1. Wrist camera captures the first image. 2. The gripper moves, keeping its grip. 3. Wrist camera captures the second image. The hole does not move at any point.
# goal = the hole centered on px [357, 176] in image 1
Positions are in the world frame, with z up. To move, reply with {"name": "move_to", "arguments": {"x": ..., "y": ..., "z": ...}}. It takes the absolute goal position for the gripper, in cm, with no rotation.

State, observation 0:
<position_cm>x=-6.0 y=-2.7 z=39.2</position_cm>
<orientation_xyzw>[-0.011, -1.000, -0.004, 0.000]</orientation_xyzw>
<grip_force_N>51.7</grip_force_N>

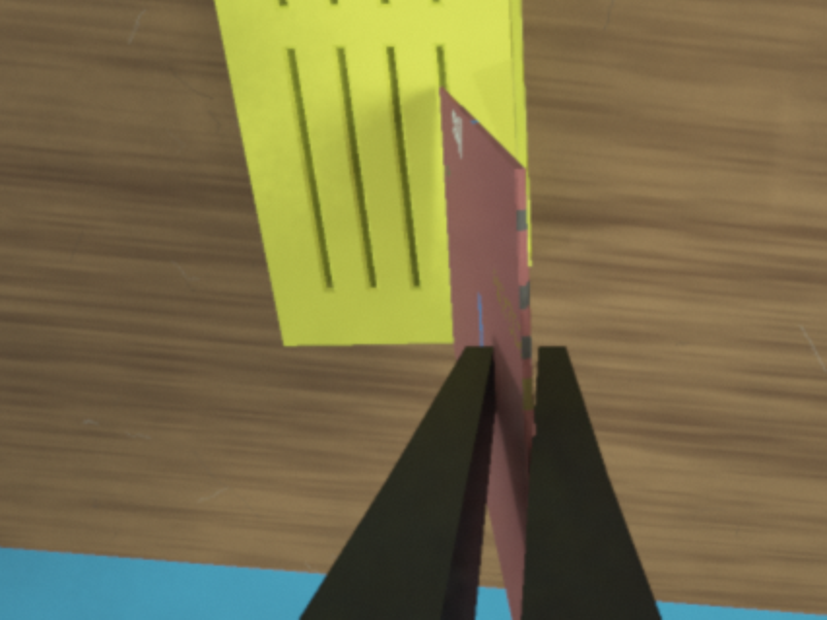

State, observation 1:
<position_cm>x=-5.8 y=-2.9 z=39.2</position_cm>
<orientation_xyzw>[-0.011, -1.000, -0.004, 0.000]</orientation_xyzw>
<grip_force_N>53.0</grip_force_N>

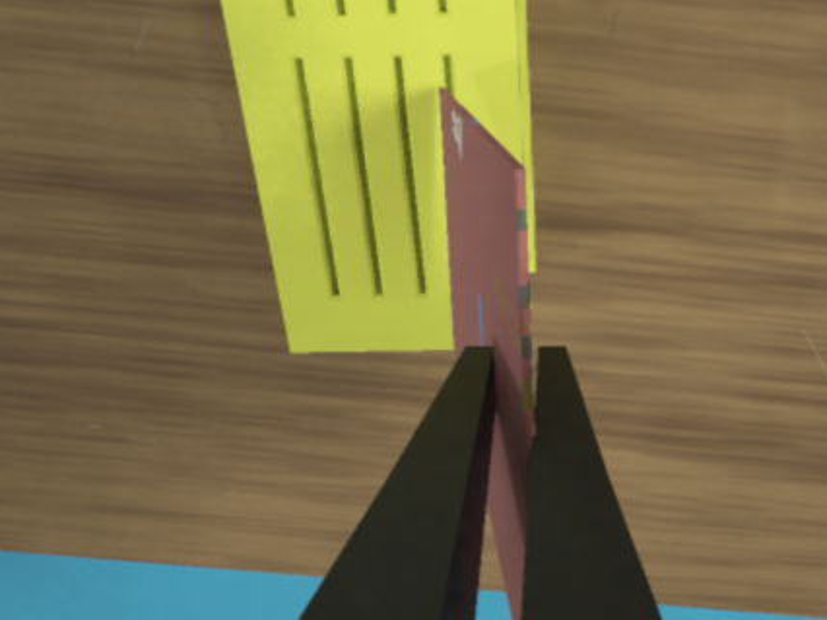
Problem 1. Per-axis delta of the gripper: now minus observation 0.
x=0.2 y=-0.2 z=0.0
